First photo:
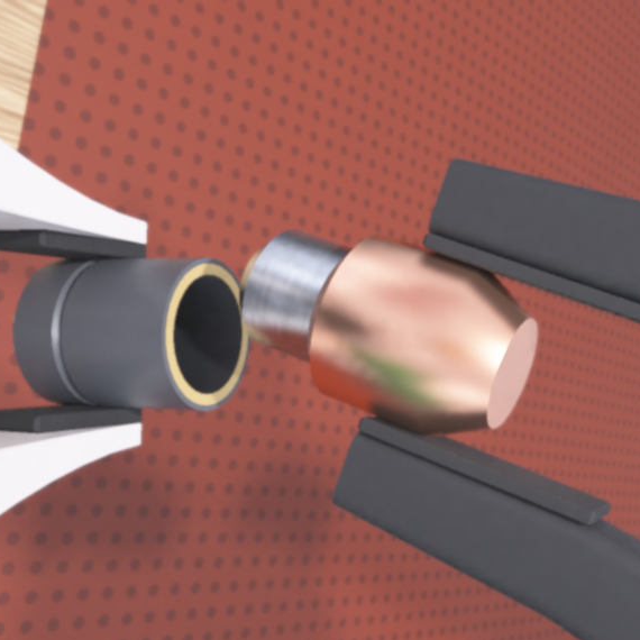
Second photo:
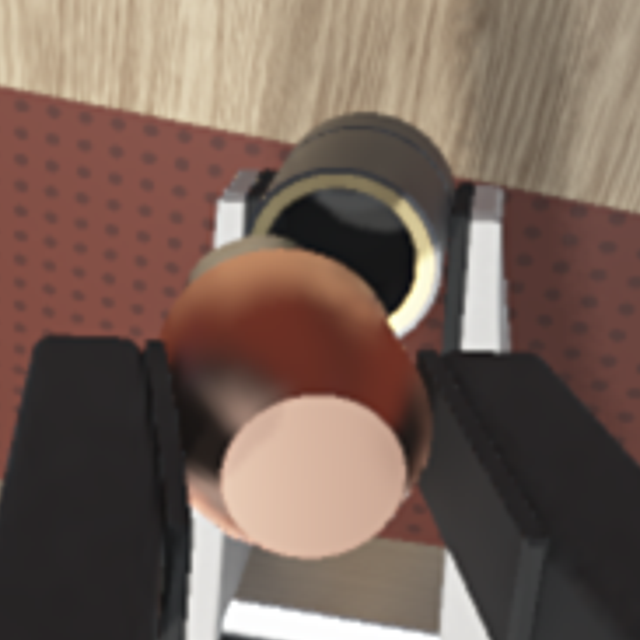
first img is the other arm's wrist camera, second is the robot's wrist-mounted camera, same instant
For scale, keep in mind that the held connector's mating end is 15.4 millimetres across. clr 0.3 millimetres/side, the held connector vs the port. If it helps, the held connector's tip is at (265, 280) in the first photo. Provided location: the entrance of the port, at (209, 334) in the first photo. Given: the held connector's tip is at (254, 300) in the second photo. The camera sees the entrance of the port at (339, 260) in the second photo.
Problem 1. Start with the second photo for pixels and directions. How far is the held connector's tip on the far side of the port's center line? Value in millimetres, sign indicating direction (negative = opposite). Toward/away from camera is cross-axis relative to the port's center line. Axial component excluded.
4.0
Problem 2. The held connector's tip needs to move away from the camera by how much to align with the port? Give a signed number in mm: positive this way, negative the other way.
-4.0
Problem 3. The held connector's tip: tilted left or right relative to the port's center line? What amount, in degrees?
left, 17 deg
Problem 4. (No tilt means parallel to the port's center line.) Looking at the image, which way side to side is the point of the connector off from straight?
Left
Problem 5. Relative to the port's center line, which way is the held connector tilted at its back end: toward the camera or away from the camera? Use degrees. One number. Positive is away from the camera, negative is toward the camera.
-7
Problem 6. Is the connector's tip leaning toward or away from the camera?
It's leaning away from the camera.
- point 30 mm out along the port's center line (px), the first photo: (419, 338)
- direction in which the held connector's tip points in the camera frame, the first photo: [-0.90, -0.32, 0.29]
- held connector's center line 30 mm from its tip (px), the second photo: (302, 444)
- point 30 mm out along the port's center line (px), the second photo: (289, 381)
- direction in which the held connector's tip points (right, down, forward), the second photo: [0.03, -0.31, 0.95]
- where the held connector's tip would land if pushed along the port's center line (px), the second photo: (271, 268)
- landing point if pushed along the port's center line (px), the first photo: (203, 280)
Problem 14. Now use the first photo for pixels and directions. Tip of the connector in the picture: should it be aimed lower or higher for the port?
lower
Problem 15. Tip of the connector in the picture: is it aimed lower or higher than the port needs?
higher
